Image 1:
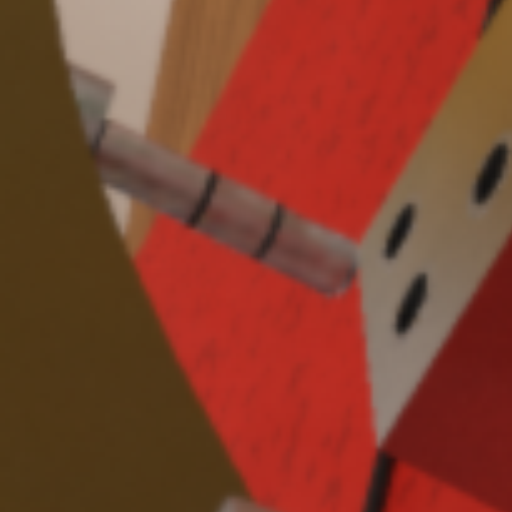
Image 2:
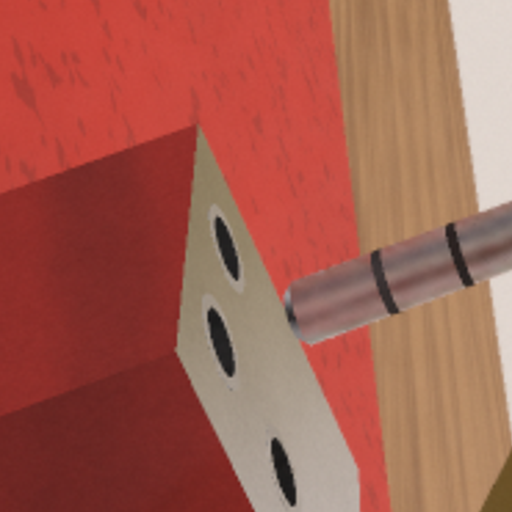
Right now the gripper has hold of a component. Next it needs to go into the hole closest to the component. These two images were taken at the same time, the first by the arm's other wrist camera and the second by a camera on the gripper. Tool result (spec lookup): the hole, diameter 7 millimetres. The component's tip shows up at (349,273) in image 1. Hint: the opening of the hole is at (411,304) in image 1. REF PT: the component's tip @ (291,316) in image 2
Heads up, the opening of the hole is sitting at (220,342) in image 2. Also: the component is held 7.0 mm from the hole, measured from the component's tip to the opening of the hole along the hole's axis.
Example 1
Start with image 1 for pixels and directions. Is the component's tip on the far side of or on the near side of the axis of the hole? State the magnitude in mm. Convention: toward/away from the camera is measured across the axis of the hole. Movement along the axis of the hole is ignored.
0 mm
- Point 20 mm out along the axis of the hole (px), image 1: (235,215)
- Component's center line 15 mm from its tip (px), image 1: (217,207)
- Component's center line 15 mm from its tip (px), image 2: (441,261)
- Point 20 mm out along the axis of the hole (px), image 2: (421,268)
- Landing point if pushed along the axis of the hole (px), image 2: (221,342)
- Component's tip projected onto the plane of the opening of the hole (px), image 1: (411,304)
